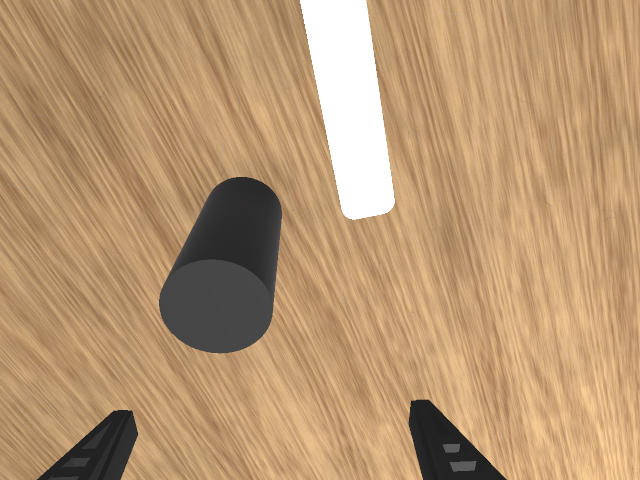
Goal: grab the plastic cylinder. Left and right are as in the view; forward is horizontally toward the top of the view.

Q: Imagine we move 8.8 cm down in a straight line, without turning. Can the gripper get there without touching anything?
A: No
